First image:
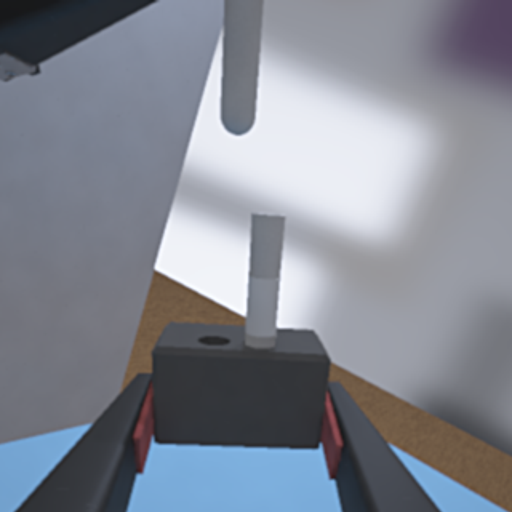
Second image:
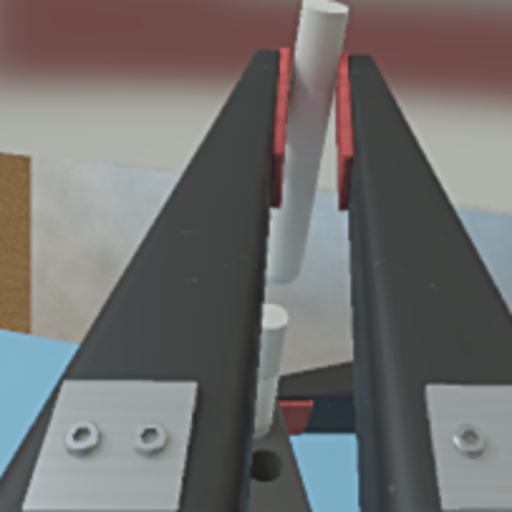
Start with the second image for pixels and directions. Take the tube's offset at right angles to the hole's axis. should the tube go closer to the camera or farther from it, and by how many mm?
closer to the camera, 4.0 mm
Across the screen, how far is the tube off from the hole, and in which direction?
4.3 mm to the left
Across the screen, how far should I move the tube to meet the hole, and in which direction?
4.3 mm to the right
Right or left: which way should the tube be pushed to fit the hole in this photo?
It should be pushed to the right.
